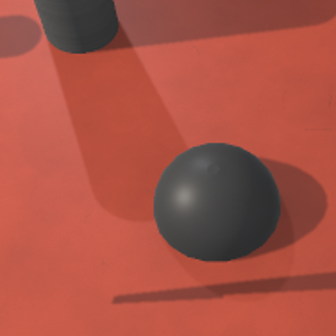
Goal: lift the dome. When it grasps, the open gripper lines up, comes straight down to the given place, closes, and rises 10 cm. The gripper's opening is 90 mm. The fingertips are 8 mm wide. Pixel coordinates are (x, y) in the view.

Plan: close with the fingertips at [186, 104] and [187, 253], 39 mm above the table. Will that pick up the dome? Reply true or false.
false
